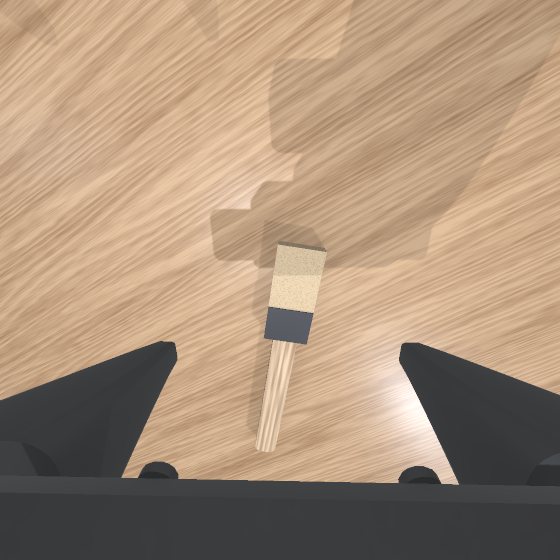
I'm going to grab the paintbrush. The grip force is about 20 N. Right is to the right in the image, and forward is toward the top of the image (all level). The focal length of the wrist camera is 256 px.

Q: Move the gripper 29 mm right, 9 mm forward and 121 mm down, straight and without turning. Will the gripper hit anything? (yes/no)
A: yes

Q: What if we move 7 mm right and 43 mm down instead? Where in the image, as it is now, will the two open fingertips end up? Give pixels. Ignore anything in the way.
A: (225, 297) and (378, 297)

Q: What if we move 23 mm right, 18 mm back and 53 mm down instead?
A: (260, 320) and (397, 320)

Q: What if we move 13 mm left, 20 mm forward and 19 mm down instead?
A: (154, 275) and (351, 275)

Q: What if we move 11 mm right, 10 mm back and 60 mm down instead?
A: (241, 301) and (373, 301)
